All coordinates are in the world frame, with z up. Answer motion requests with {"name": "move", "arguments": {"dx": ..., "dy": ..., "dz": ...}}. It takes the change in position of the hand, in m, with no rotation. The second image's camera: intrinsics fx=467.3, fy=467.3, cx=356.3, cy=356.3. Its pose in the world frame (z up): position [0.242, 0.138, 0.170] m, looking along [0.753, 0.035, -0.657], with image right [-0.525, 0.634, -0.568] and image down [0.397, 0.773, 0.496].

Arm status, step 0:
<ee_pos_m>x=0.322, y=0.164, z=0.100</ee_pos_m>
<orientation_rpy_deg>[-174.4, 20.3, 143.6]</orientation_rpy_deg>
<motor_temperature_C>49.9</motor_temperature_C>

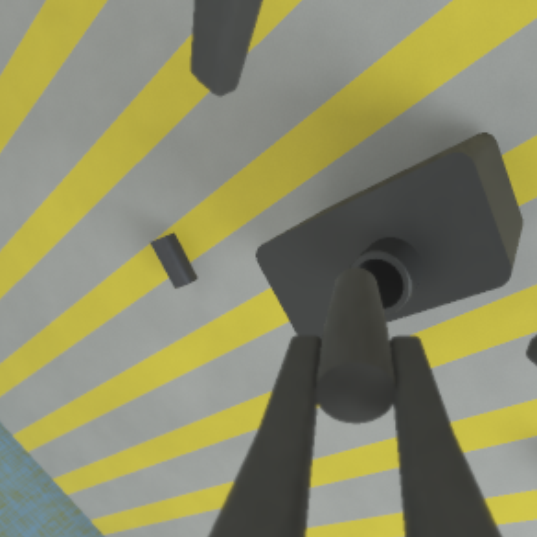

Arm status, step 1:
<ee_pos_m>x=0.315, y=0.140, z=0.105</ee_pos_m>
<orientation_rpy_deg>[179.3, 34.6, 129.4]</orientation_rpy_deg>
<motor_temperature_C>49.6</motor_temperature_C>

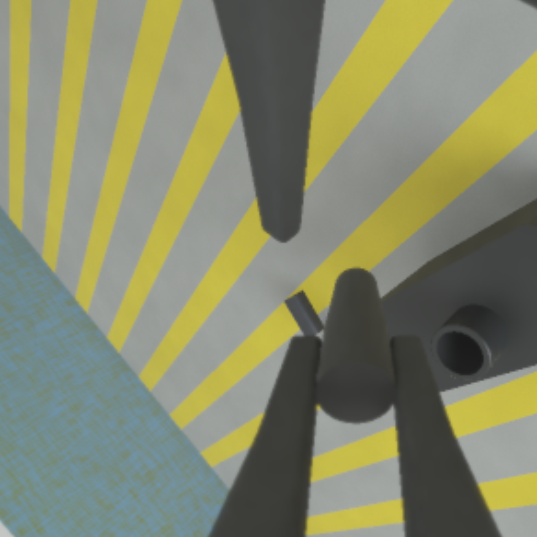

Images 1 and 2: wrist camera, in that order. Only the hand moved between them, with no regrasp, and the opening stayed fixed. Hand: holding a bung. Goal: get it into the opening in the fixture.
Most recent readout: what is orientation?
[179.3, 34.6, 129.4]
